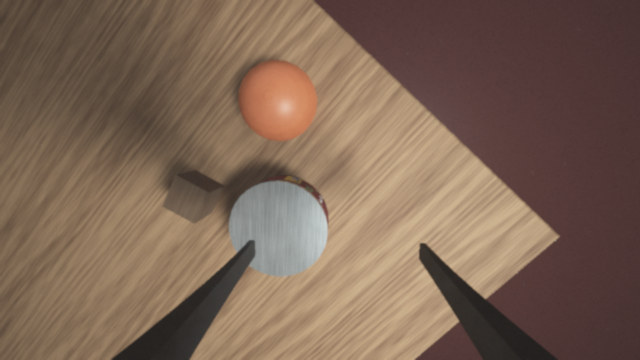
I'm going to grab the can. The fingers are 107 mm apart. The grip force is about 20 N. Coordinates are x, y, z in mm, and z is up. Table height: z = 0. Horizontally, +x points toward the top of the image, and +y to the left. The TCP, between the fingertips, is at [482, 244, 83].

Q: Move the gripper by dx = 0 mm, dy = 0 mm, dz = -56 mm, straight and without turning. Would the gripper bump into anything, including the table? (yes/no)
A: yes

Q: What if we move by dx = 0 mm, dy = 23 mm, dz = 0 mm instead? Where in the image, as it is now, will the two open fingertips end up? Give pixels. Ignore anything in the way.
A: [222, 246] and [383, 249]

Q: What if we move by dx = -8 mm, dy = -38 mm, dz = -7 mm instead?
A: [313, 255] and [473, 258]

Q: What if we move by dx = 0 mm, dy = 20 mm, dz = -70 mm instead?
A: [256, 215] and [372, 216]

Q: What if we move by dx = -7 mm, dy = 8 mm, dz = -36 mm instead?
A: [259, 235] and [393, 237]

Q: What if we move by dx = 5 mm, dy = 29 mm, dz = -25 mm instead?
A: [227, 226] and [369, 228]

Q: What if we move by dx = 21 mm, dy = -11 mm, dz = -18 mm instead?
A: [276, 209] and [429, 210]

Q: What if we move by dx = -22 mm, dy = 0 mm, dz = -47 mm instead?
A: [272, 248] and [399, 250]

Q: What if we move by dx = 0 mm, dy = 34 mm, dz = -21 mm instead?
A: [219, 234] and [362, 236]
